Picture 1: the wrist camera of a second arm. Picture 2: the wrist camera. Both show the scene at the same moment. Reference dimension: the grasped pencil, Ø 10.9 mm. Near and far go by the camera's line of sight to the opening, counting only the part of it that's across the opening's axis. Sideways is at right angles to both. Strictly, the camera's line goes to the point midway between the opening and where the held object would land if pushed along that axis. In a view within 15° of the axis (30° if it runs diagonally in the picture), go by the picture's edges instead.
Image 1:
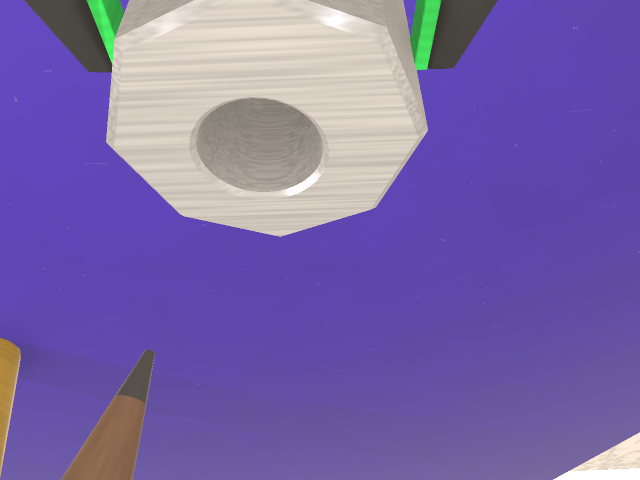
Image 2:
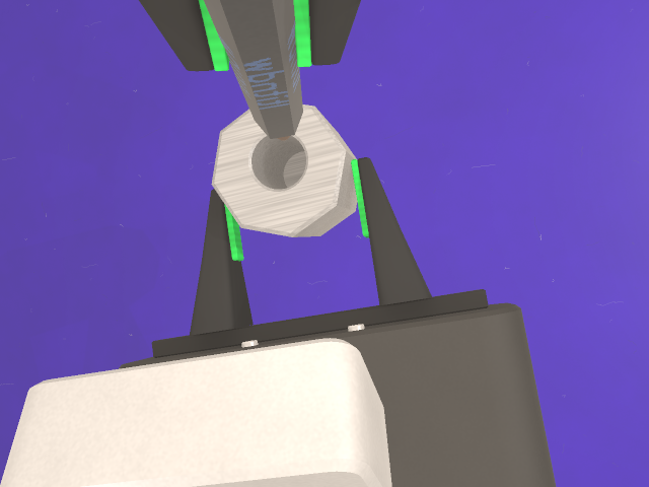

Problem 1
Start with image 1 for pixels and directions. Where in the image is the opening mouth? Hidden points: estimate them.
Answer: (259, 153)

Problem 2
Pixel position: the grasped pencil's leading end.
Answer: (150, 351)

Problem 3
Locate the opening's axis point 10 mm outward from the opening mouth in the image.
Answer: (255, 207)

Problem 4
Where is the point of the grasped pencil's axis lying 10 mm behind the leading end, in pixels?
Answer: (112, 446)

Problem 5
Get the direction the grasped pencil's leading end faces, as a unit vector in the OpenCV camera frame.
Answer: [0.19, -0.80, 0.57]

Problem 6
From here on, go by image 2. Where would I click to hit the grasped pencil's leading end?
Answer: (284, 139)

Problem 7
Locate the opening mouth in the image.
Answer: (278, 160)

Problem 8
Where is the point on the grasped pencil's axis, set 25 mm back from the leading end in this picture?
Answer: (277, 112)

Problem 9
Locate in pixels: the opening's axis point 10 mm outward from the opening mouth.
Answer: (269, 156)

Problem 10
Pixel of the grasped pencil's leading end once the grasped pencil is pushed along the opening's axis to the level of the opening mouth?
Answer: (308, 155)

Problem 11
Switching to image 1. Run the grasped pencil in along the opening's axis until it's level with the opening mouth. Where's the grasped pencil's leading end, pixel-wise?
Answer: (188, 152)

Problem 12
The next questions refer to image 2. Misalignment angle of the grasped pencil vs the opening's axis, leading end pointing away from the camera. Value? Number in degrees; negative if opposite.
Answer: 8

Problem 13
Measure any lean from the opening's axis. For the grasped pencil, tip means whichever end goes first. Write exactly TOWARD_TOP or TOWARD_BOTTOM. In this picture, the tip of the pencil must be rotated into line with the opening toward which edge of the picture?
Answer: TOWARD_TOP

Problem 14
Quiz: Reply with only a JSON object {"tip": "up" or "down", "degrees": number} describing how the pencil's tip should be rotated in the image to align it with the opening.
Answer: {"tip": "up", "degrees": 9}

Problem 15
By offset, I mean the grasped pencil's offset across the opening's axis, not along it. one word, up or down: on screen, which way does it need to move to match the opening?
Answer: down

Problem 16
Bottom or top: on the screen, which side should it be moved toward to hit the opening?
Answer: bottom

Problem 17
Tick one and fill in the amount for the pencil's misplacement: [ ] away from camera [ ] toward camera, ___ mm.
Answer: Toward camera, 7.8 mm
